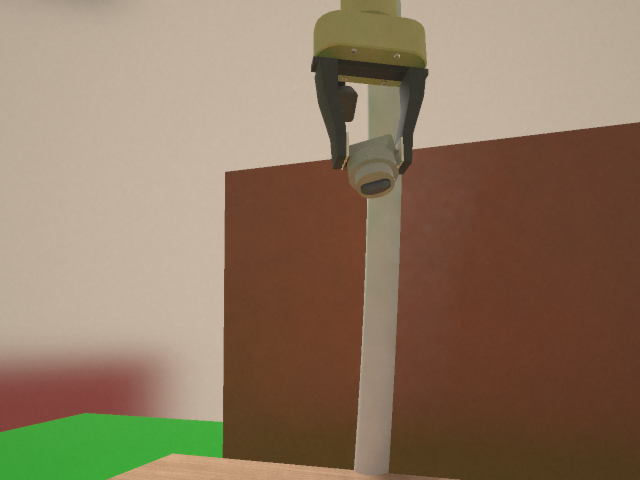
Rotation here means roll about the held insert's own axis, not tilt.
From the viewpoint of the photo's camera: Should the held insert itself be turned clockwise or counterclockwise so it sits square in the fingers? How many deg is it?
clockwise, 27°

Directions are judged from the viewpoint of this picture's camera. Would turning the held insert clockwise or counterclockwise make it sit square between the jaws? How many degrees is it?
clockwise, 27°
